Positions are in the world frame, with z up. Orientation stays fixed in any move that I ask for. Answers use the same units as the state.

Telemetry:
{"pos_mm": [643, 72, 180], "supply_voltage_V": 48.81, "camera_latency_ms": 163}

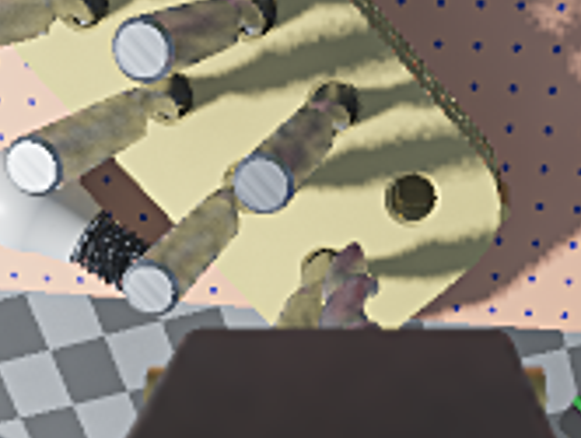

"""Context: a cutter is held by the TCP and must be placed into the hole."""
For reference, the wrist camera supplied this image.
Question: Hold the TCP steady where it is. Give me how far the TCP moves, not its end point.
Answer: [0, 0, 0]
